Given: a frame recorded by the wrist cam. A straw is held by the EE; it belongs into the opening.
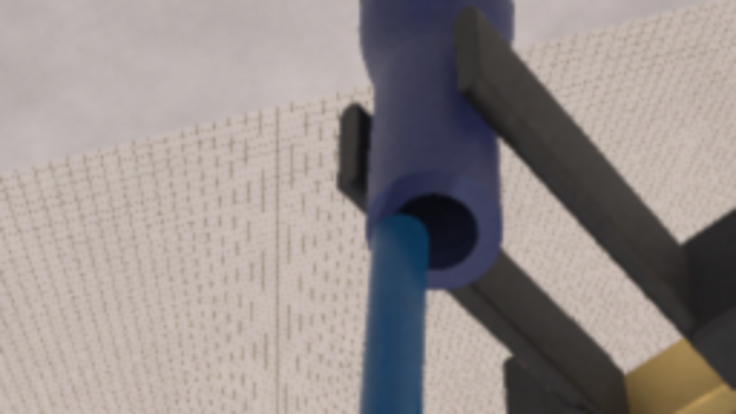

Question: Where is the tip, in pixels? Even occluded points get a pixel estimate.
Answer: [399, 239]
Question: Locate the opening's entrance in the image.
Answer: [434, 232]
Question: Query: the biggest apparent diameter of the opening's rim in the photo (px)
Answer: 89 px
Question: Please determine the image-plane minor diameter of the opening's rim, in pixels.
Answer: 77 px
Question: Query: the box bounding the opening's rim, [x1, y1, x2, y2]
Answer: [389, 193, 478, 270]
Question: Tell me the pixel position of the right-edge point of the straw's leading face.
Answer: [428, 240]
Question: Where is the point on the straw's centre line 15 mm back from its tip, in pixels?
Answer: [395, 320]
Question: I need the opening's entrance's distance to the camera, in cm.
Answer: 16.4 cm
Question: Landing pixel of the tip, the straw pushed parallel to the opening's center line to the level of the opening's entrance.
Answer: [400, 237]
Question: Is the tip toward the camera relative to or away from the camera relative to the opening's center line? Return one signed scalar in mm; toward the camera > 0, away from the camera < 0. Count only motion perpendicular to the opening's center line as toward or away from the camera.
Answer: -0.8
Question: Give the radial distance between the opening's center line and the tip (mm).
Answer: 4.0 mm
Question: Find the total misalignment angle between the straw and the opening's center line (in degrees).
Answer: 0°
